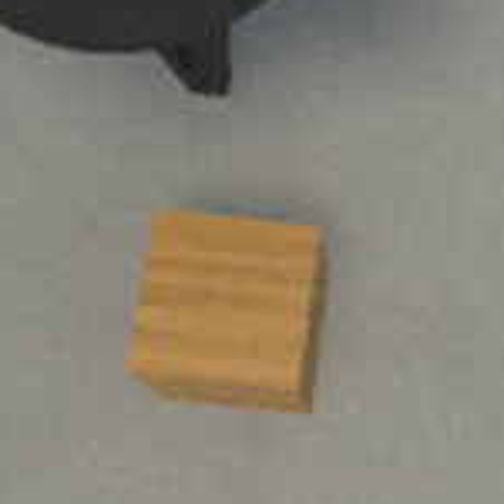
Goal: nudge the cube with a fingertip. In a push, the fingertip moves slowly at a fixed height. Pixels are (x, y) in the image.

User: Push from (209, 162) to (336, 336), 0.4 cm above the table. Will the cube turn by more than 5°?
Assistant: Yes
